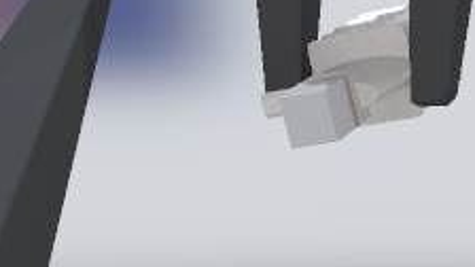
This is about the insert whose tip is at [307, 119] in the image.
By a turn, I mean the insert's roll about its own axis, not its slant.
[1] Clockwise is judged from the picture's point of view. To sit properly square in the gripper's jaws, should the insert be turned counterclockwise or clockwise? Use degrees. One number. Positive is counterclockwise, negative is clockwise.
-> -7
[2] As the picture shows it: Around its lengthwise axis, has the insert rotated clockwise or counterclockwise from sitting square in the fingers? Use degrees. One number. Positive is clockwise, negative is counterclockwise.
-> -7
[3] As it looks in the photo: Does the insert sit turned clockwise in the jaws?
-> No
